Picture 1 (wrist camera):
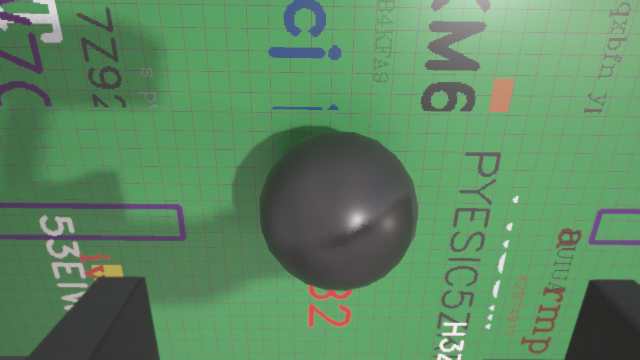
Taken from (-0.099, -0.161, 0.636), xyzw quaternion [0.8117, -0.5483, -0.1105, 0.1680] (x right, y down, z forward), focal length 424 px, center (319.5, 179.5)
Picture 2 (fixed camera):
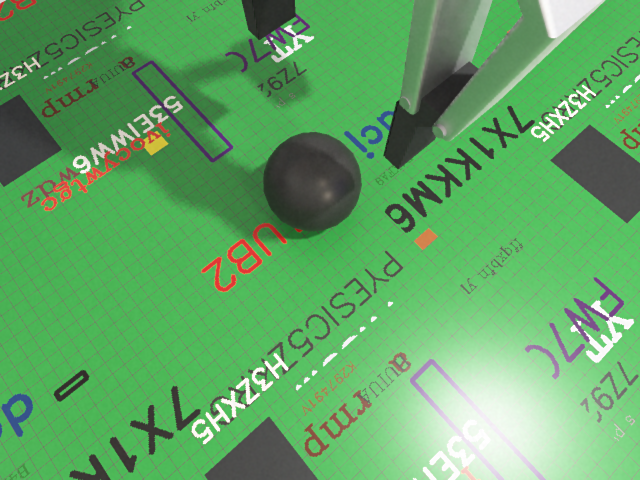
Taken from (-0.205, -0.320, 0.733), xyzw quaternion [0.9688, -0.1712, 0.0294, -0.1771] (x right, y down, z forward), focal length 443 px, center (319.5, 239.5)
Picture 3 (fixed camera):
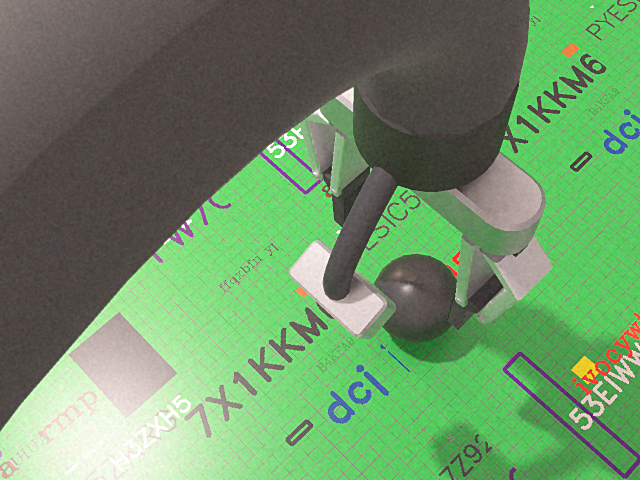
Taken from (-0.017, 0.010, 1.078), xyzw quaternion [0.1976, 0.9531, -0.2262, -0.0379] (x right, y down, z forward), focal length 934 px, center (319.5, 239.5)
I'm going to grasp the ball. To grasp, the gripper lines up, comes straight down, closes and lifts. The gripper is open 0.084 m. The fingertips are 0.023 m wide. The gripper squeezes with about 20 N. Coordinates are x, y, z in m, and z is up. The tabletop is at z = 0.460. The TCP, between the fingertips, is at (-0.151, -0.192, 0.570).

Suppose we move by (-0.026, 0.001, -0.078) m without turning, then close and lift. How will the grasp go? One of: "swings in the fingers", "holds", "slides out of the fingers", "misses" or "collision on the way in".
holds
